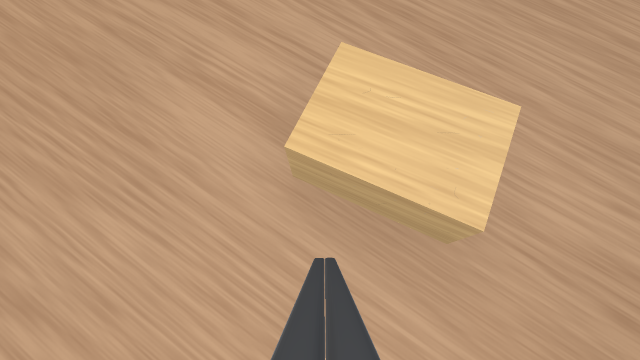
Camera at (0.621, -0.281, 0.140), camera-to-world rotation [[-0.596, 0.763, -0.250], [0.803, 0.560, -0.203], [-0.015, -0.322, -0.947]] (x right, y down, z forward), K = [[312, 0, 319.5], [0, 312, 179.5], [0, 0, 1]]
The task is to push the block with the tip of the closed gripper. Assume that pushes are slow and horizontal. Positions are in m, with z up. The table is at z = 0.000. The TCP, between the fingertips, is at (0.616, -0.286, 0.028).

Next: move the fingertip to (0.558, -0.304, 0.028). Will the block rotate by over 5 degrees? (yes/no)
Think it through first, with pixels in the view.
The push goes from (324, 264) to (370, 119).
In the view, it goes mostly up.
The center of mass is at (395, 145). Projected to the push's height, it's at (401, 133).
The push's line passes left of the center of mass.
Pushing up, left of the center of mass, turns it clockwise.
Answer: yes
